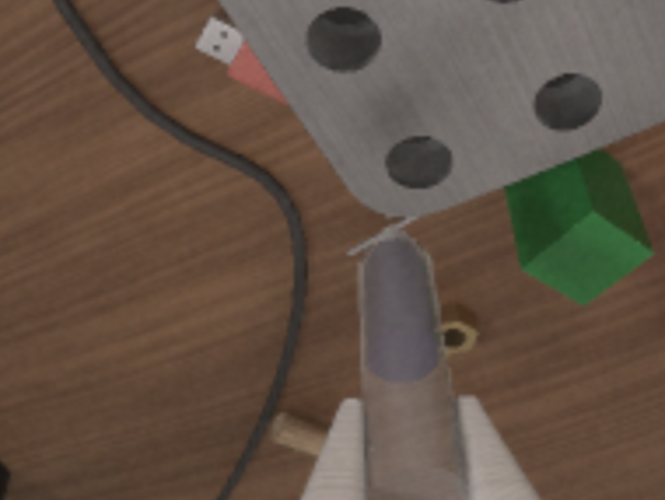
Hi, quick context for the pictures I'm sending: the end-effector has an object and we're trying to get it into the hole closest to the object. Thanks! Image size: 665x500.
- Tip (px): (392, 232)
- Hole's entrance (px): (419, 163)
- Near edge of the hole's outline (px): (418, 136)
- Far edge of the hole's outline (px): (420, 189)
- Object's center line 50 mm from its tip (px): (406, 381)
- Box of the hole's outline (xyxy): [385, 136, 453, 189]
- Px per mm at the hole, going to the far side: 3.2
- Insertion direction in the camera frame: [-0.01, -0.55, 0.84]
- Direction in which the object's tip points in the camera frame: [-0.04, -0.39, 0.92]
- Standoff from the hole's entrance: 17.2 mm
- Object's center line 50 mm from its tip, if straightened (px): (397, 412)
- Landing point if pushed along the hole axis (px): (390, 184)

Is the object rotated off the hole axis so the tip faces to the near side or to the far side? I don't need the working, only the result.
Far side

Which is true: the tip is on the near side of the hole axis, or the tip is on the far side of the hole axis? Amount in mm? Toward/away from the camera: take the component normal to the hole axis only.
Far side, 6.4 mm

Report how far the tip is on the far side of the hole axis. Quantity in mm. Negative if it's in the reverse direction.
6.4

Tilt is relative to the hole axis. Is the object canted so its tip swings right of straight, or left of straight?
Left

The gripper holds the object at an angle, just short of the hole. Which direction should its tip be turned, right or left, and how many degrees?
Right, 2 degrees
